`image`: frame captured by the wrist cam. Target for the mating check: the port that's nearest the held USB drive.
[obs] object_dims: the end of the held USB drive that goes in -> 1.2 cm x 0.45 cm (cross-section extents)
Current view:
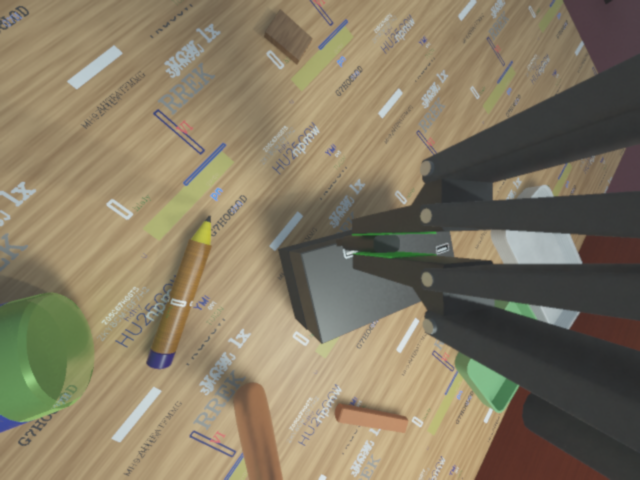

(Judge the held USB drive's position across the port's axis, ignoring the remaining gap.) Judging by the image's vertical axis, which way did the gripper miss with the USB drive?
Up

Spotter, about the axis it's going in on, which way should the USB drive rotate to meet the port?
Counterclockwise

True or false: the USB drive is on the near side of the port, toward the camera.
True

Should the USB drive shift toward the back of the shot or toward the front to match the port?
Toward the back
